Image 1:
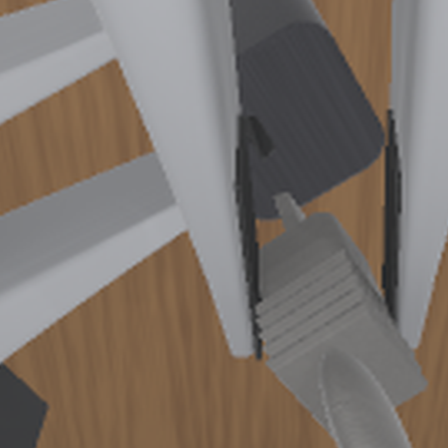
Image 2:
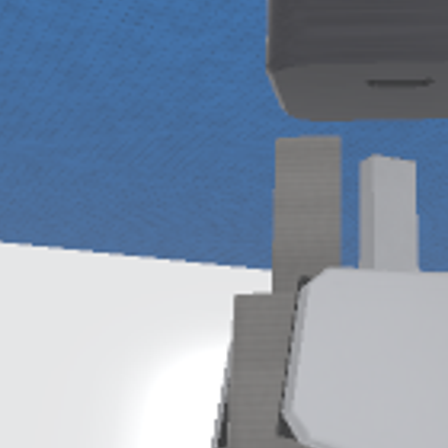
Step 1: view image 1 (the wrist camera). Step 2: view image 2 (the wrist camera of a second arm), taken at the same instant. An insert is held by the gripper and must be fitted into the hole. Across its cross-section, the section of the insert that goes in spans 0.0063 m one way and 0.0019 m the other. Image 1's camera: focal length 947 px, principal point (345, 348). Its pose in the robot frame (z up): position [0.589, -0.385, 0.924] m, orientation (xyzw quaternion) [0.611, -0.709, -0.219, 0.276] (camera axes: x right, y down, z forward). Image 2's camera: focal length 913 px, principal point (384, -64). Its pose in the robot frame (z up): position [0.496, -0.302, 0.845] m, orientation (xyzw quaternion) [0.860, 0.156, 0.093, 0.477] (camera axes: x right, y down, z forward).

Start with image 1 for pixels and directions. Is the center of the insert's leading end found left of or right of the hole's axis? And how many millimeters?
right, 1.1 mm
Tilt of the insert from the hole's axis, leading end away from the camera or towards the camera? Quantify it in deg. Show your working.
If it were straight, the insert would be seen about 30° from end-on
It's seen about 30° from end-on
Its back end leans 30 - 30 = 0°
Answer: 0°
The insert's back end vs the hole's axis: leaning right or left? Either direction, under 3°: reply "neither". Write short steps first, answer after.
Leading end at (291, 208)
30 mm back along its center line: (337, 338)
If it were straight, that would be at (337, 338)
The difference has a component of 0.0 px left
At about 9.07 px/mm, that's 0.0 / 9.07 = 0.0 mm
Its back end leans asin(0.0 / 30) = 0° that way
Answer: neither
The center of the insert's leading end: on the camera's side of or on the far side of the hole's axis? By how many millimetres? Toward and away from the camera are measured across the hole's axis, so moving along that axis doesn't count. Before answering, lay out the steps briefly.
Image 1: leading end at (291, 208), hole at (257, 136)
Image 2: leading end at (309, 138), hole at (399, 83)
Let g be the gap along the axis, d the offset away from image 1's camera, and s the offset to the right in image 1
s ≈ 1.1 mm
In image 1 it looks 10.4 mm out along the axis: 0.43 g + 0.9 d - 0.01 s = 10.4
In image 2 it looks 5.0 mm out along the axis: 0.96 g - 0.07 d + 0.28 s = 5.0
Solving: g = 5.5 mm, d = 8.9 mm
Answer: far side, 8.9 mm
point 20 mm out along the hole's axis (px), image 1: (281, 208)
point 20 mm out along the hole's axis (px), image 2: (405, 297)
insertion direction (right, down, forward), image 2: [-0.02, -0.90, 0.44]
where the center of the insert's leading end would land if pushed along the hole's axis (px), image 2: (310, 83)
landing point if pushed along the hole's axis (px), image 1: (284, 189)
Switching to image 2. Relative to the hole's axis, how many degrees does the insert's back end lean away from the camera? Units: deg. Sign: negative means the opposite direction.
0
